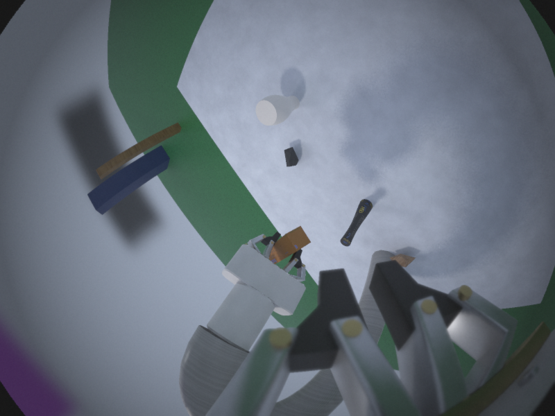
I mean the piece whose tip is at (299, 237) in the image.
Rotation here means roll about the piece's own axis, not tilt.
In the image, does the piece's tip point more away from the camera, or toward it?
Toward

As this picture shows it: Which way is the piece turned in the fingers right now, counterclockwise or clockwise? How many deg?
25° clockwise
